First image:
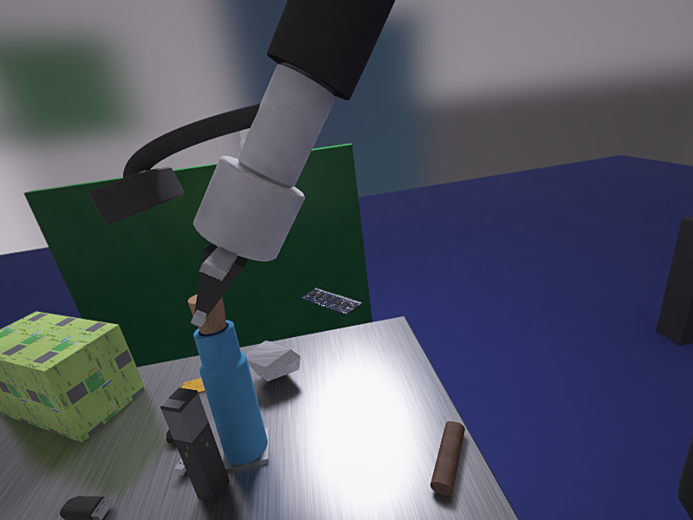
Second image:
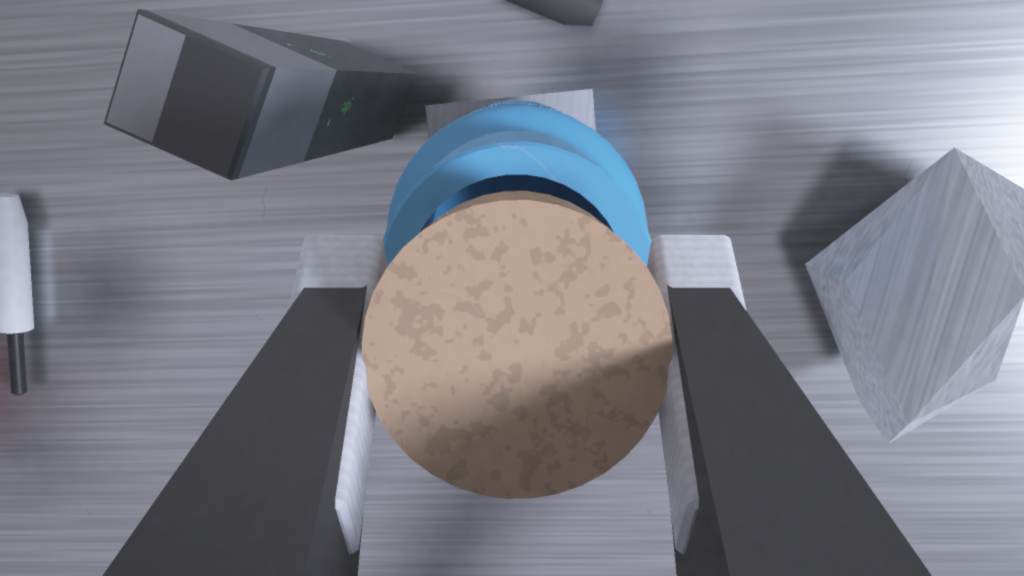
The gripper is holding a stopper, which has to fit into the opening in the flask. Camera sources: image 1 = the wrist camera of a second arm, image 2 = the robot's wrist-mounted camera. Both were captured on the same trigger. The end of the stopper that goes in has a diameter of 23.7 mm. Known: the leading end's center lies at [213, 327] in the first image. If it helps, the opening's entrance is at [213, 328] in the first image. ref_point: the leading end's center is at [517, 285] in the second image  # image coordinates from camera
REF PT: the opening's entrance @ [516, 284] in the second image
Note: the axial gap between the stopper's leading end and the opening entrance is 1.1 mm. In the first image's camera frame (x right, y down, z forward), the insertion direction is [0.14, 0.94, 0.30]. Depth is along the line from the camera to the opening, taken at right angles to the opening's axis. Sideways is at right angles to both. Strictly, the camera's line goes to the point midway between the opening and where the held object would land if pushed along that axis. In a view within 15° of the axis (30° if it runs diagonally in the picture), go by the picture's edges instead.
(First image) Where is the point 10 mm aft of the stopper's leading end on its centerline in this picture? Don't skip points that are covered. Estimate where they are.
[210, 316]

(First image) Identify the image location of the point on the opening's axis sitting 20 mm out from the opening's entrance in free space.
[207, 306]

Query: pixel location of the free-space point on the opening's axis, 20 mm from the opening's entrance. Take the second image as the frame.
[516, 330]

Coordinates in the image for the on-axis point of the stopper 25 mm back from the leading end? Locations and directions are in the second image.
[517, 348]

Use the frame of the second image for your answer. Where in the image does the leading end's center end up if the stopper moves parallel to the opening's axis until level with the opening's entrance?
[517, 283]

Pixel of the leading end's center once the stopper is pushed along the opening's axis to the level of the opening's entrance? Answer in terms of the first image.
[213, 328]

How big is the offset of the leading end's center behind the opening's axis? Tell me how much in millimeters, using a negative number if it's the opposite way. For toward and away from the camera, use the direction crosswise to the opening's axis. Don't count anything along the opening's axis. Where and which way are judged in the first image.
0.0

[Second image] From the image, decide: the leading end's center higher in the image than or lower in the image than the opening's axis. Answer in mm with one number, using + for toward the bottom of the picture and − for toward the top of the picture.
0.0

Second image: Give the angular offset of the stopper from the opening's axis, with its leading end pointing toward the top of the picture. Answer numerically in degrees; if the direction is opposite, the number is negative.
0

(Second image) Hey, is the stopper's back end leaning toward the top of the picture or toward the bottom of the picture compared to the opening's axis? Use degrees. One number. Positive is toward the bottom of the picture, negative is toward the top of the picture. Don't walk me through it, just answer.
0
